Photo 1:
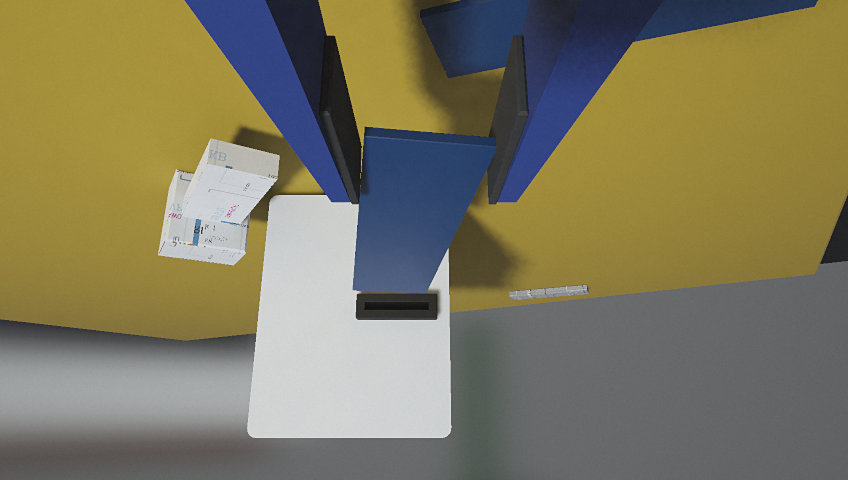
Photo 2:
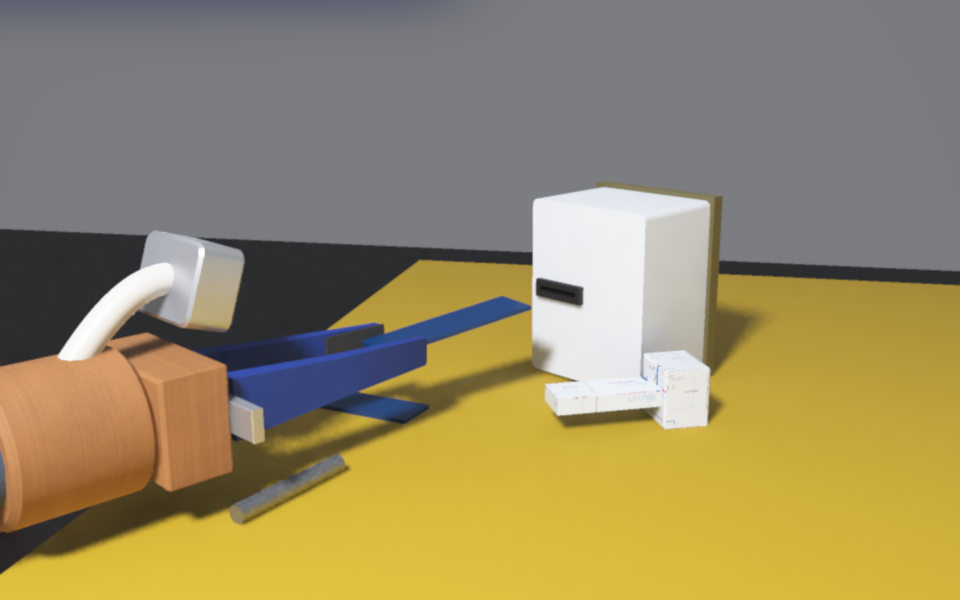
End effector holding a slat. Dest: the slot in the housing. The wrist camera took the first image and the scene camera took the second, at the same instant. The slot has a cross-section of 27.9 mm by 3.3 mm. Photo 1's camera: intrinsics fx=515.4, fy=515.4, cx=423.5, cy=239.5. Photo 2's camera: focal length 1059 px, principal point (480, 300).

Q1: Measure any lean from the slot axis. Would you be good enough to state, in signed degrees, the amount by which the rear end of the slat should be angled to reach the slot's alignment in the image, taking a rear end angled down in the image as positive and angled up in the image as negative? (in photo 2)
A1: -3°
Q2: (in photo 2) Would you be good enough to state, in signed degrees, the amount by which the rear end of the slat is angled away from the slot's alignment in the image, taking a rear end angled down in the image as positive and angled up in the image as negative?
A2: +3°
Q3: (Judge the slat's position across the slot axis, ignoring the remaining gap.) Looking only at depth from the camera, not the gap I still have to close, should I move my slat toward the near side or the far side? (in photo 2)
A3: Toward the far side.
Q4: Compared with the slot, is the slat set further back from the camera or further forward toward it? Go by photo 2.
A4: Further forward
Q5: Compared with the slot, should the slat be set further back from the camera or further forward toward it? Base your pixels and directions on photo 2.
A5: Further back
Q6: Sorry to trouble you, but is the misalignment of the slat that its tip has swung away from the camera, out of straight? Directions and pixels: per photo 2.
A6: No
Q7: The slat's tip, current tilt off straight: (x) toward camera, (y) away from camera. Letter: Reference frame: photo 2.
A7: x
